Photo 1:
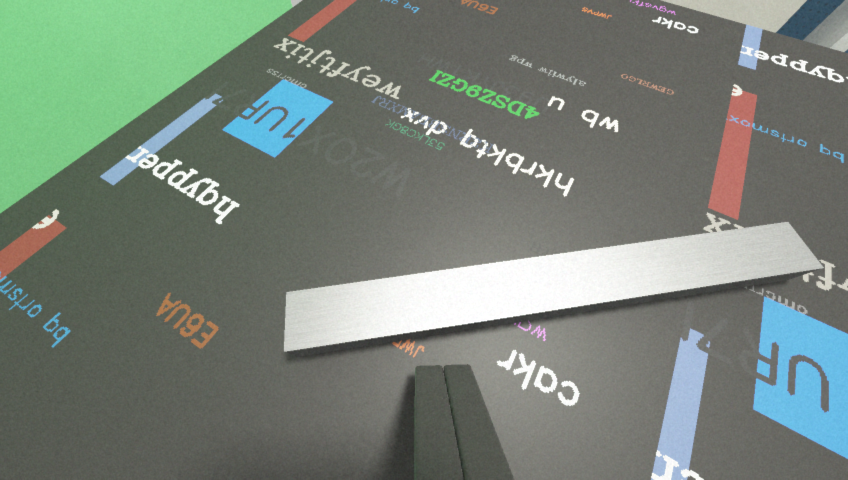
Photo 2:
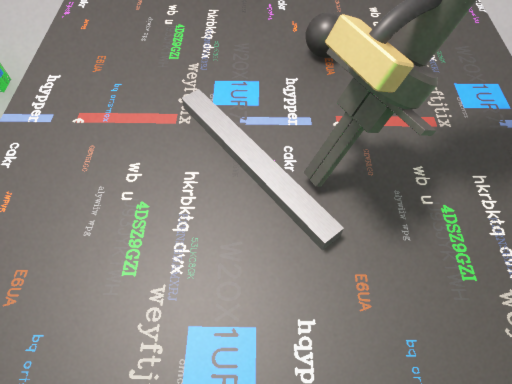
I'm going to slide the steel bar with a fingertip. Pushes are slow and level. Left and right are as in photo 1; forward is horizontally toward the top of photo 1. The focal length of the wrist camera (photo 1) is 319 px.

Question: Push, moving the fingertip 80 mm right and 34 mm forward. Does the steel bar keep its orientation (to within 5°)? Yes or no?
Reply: Yes

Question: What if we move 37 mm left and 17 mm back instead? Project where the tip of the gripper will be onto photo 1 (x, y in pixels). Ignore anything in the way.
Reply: [347, 425]

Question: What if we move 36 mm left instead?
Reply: [355, 376]

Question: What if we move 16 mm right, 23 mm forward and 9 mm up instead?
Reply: [482, 314]
